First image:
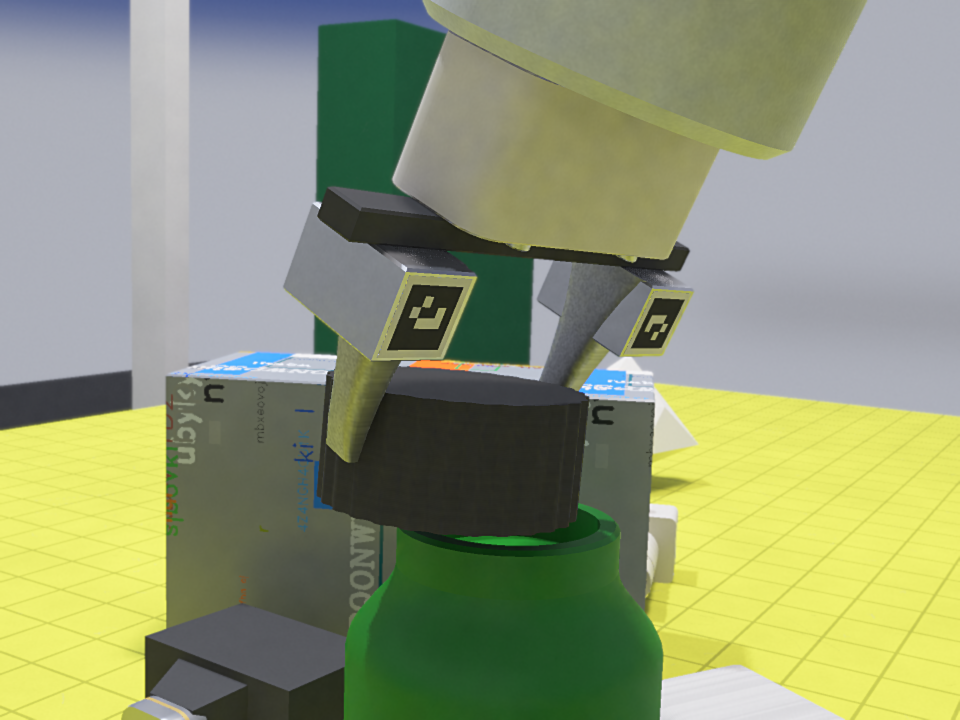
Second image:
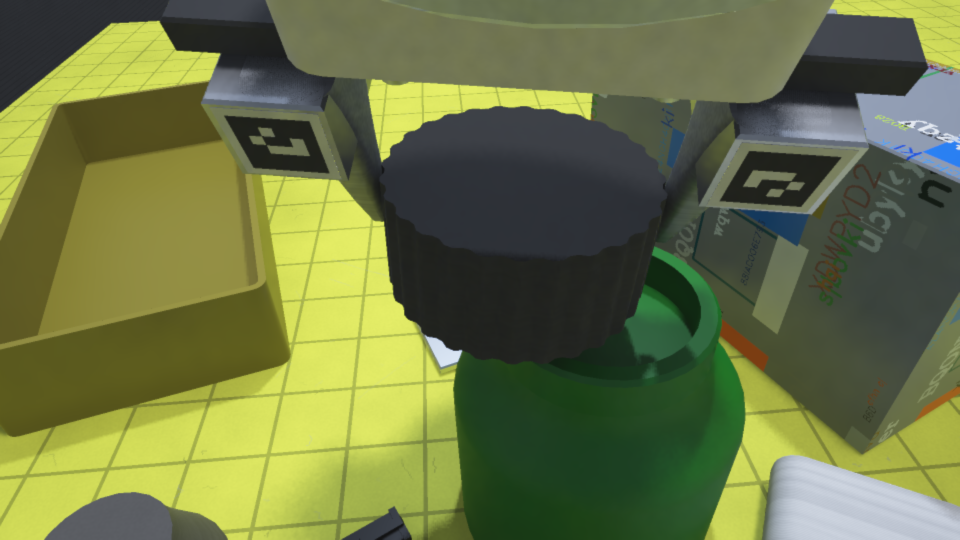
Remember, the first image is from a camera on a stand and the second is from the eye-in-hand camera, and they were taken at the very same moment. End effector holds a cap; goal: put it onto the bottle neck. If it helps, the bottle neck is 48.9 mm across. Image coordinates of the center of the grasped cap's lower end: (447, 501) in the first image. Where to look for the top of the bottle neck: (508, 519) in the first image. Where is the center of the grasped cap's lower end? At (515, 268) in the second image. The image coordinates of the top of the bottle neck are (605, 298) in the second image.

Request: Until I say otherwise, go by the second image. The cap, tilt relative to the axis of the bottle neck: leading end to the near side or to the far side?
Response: Far side
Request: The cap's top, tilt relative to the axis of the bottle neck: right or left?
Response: Right
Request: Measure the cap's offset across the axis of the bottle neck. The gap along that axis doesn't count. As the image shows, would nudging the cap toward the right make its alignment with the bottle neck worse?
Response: No
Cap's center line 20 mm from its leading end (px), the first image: (456, 405)
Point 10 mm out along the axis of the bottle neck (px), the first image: (510, 474)
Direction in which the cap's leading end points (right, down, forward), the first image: [-0.10, 0.99, 0.10]
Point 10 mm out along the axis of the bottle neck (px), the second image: (610, 262)
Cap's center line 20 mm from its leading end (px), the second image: (521, 190)
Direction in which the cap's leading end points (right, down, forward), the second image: [-0.03, 0.75, 0.66]
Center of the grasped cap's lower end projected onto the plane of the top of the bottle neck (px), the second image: (515, 294)
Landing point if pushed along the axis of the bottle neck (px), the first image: (446, 536)
